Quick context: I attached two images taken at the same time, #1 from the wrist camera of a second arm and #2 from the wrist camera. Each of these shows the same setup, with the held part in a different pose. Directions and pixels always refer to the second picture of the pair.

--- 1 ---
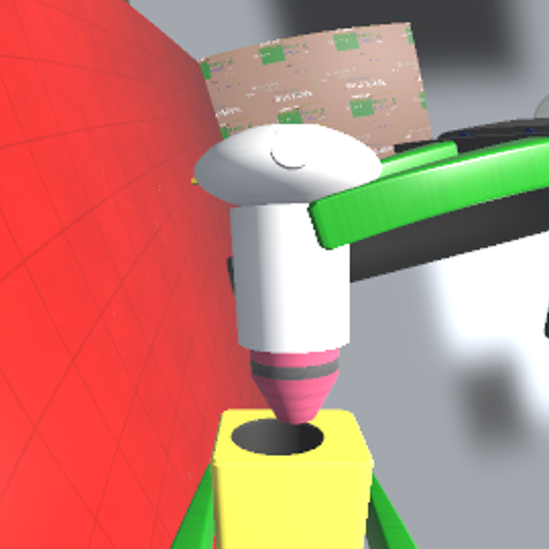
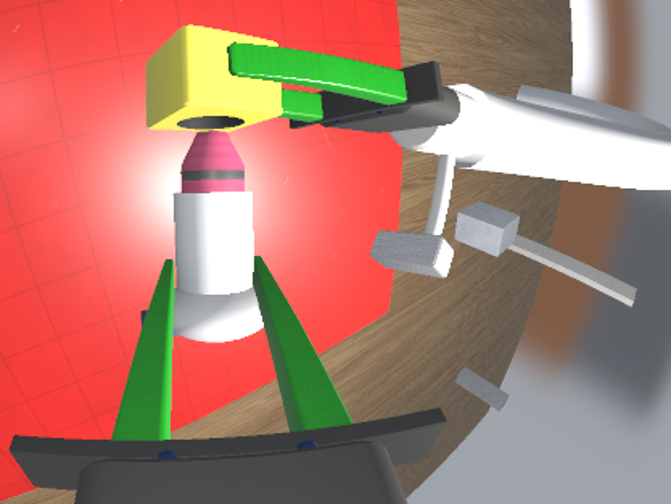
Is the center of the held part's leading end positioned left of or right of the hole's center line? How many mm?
0 mm
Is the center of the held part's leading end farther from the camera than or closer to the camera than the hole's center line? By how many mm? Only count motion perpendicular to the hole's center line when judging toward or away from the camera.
Closer, 7 mm

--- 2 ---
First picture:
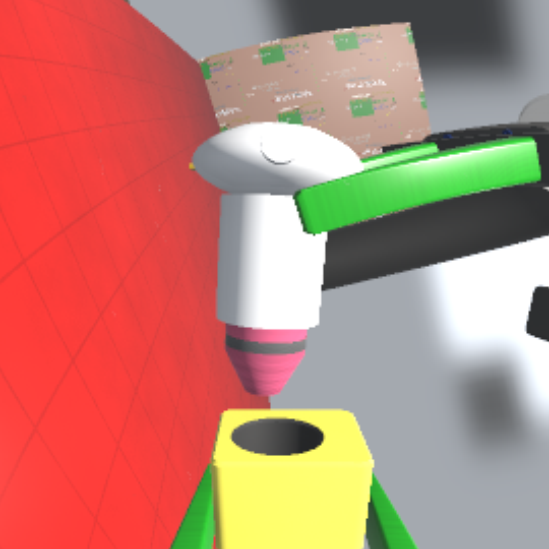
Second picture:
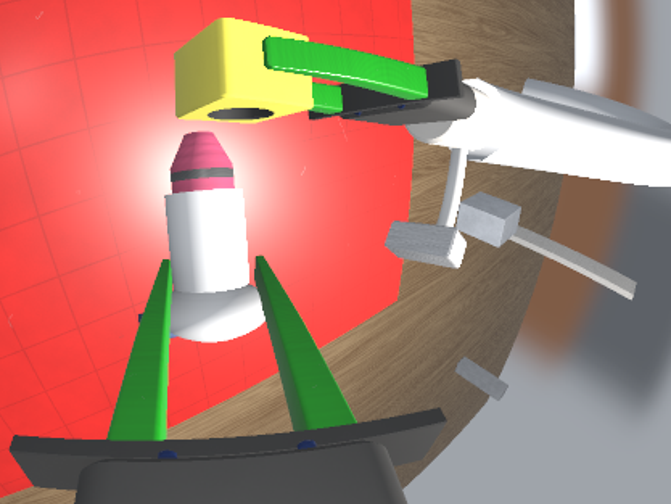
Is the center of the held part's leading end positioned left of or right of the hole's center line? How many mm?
Left, 19 mm
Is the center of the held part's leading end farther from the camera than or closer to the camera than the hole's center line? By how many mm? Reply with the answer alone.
Closer, 5 mm

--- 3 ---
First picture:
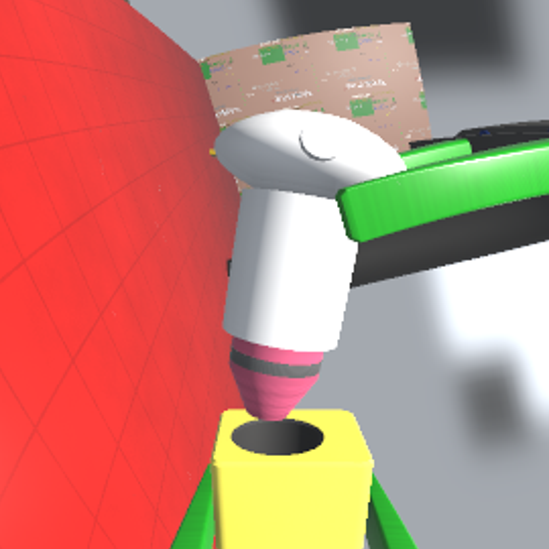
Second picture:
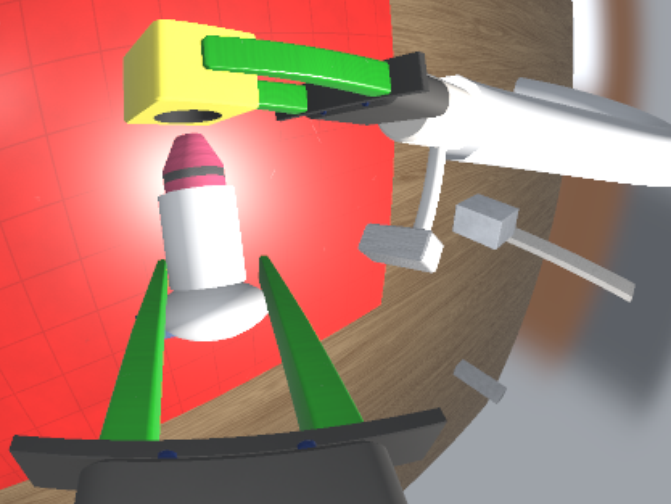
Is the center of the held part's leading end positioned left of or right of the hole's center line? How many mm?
0 mm
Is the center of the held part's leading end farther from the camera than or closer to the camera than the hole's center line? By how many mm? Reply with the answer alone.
Farther, 4 mm

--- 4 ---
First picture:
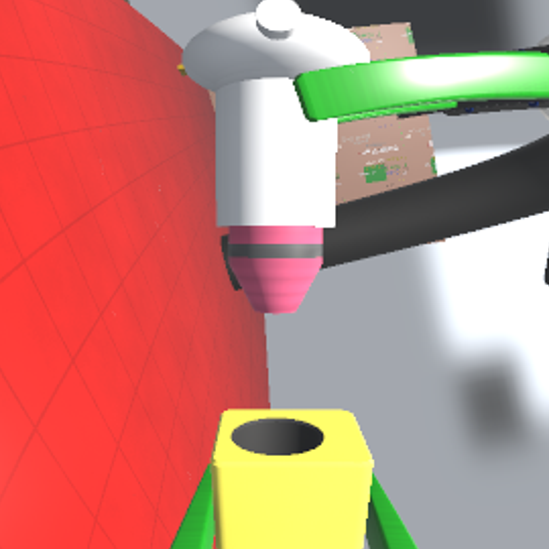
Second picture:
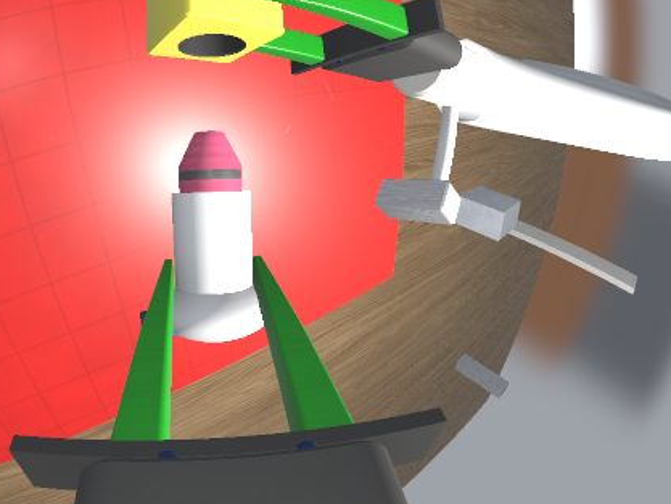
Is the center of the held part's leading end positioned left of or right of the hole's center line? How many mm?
Left, 3 mm
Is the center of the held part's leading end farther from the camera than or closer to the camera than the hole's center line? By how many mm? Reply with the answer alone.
0 mm

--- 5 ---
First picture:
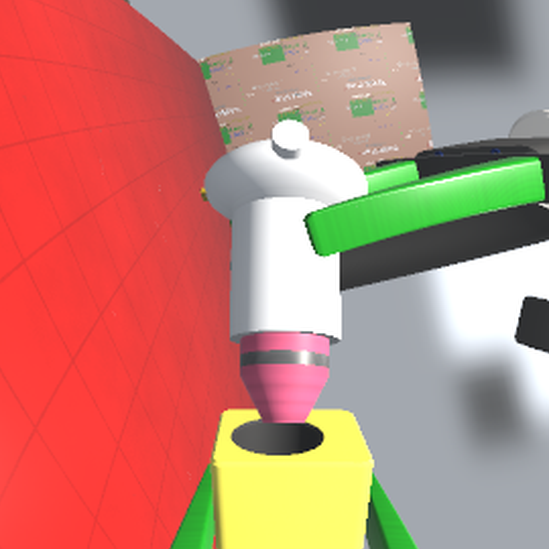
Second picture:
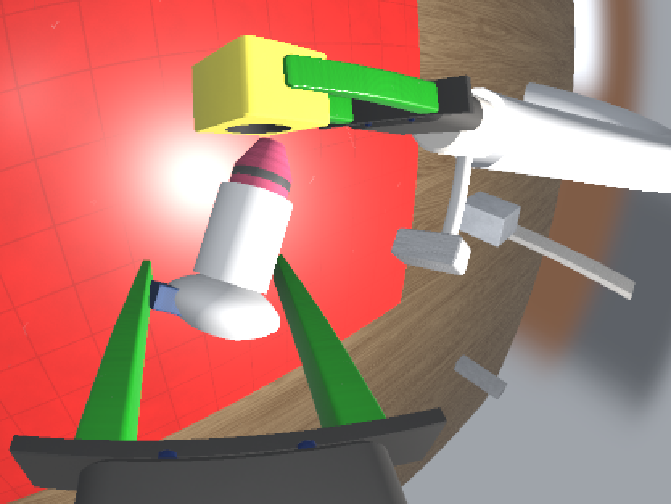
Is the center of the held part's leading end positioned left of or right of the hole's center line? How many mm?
Right, 6 mm
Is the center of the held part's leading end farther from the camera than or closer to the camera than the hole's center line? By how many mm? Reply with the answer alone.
Farther, 2 mm
